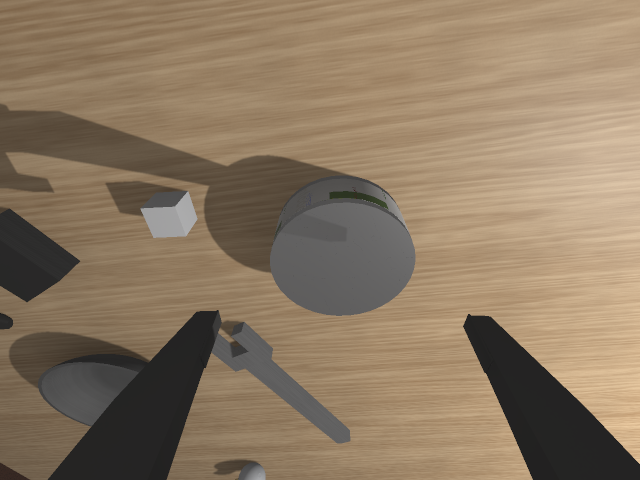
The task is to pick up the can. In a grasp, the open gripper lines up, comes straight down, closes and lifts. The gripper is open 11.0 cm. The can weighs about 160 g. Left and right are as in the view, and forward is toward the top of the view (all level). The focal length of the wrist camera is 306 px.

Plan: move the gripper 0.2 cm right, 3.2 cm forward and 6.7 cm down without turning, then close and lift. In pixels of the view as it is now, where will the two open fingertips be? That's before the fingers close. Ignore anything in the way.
[245, 186] and [438, 189]

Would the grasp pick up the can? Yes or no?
No
